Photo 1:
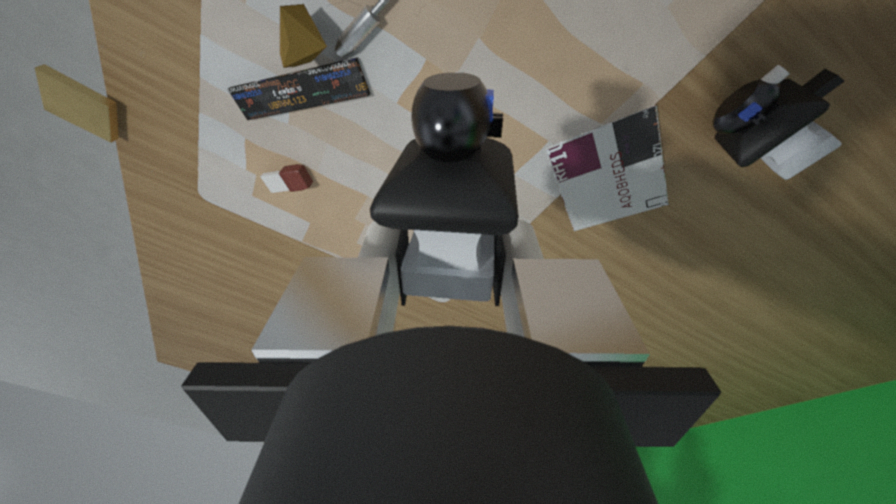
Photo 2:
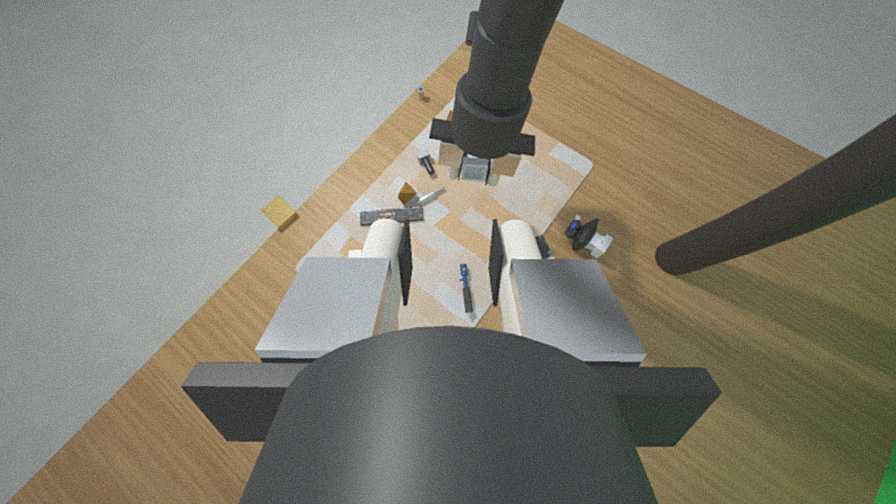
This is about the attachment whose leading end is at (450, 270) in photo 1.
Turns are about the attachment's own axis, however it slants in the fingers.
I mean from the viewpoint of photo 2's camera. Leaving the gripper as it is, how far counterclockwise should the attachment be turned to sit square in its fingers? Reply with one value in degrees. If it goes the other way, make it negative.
-6
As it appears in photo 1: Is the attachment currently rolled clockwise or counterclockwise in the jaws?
clockwise
